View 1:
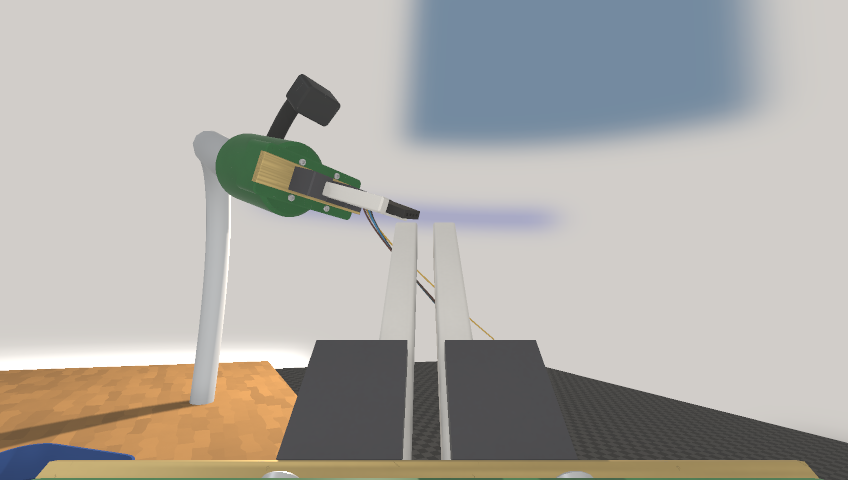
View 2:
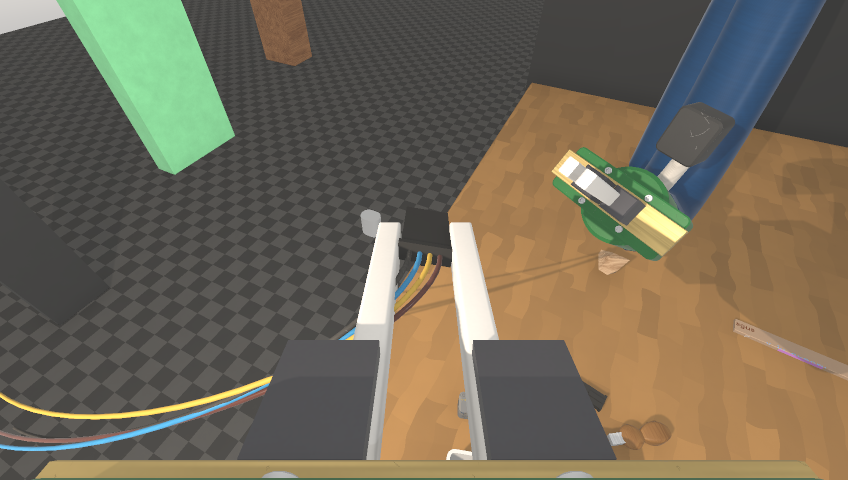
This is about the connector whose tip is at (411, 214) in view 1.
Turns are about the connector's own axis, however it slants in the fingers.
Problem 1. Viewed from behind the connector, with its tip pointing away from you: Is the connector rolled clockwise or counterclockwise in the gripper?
clockwise

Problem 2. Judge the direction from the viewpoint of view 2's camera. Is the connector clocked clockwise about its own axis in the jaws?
yes

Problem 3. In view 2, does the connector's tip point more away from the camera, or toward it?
away

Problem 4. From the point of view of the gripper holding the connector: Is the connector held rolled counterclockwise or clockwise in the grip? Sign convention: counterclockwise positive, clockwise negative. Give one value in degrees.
-10
